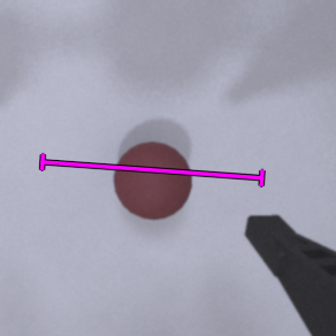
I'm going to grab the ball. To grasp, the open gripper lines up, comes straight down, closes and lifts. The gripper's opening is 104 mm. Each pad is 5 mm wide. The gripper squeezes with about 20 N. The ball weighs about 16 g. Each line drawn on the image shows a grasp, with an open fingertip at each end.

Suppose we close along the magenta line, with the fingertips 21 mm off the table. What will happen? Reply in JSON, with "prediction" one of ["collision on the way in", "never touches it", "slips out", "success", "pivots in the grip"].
{"prediction": "success"}
